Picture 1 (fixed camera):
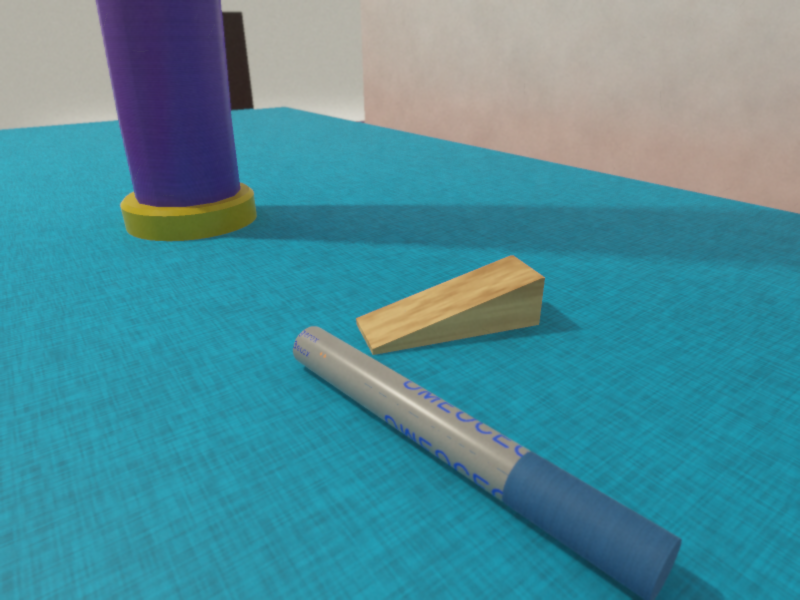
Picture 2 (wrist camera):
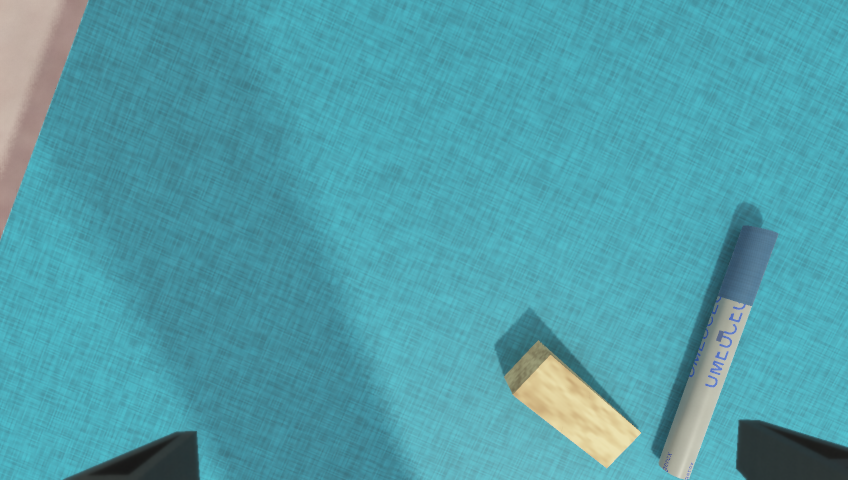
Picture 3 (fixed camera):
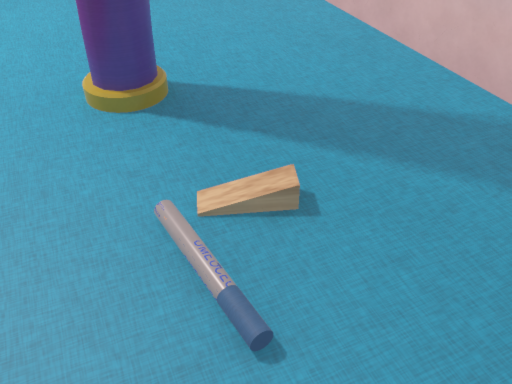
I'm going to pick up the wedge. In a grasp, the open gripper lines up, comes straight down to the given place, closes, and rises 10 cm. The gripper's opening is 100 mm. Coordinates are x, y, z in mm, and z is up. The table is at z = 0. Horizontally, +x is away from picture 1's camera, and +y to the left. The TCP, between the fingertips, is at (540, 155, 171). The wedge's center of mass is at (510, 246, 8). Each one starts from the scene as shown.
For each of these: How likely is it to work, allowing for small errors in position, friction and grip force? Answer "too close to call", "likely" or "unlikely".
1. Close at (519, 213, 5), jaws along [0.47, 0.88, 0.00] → unlikely
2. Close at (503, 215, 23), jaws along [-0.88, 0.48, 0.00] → unlikely
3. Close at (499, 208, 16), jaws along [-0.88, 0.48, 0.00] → unlikely
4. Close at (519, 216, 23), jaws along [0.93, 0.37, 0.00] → too close to call
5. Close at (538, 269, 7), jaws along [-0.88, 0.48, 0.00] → unlikely
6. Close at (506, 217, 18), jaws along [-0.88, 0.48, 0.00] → unlikely
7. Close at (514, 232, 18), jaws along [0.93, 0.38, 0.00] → likely
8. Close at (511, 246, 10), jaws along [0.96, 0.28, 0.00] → likely
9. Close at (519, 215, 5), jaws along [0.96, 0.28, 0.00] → likely
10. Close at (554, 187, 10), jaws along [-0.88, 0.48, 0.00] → unlikely
